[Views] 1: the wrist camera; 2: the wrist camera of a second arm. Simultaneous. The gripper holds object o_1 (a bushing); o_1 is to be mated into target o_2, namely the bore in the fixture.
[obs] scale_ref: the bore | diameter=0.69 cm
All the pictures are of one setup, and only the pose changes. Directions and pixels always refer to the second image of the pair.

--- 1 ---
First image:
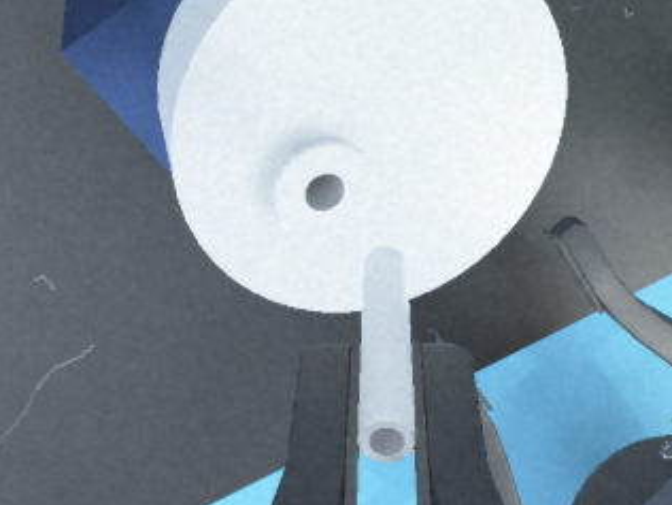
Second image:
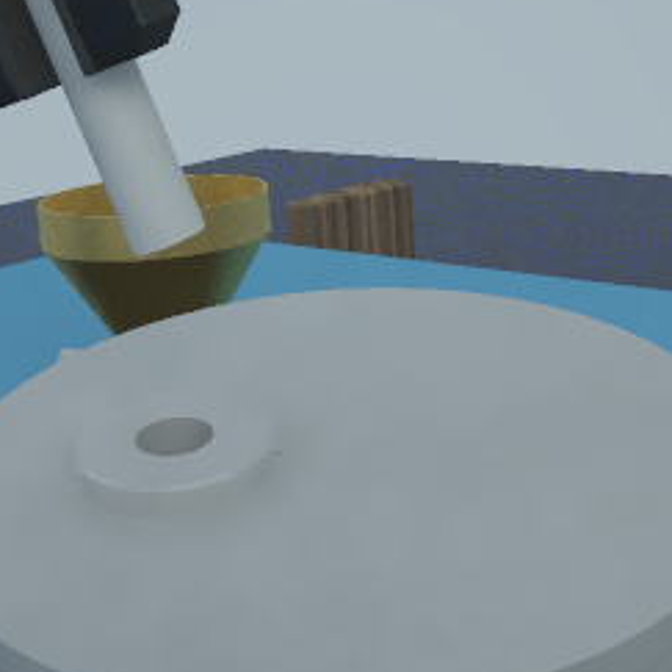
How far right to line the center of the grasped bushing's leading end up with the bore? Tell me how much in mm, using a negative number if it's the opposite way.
-1
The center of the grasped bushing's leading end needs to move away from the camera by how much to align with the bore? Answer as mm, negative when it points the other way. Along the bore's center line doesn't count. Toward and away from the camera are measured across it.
3
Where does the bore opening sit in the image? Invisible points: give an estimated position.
(174, 436)
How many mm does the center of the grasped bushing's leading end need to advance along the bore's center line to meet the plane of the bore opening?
19 mm

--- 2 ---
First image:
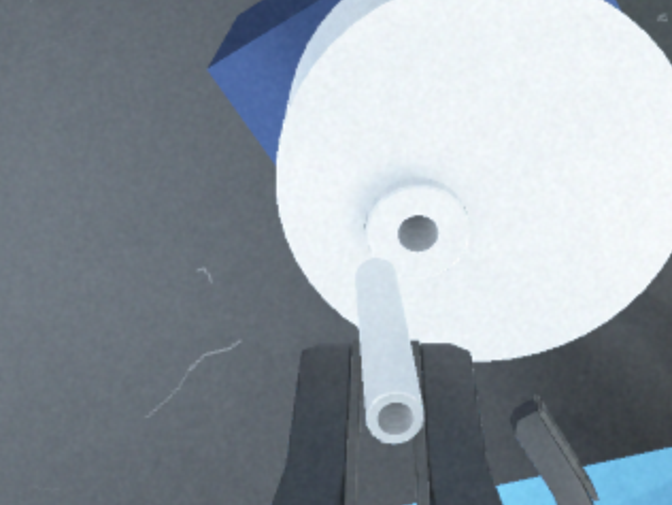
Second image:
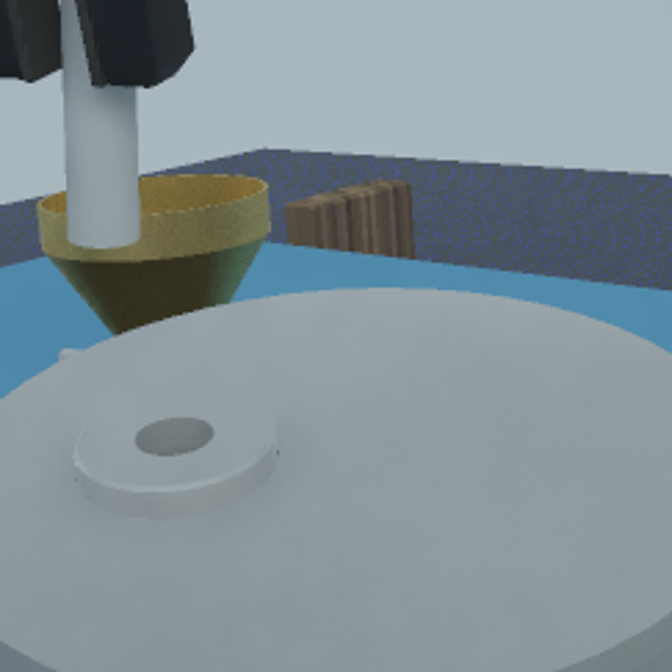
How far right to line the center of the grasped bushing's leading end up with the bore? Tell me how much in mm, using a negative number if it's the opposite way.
4
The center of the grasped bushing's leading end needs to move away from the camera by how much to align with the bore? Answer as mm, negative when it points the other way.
-7
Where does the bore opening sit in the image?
(174, 436)
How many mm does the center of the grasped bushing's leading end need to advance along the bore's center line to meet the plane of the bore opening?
17 mm
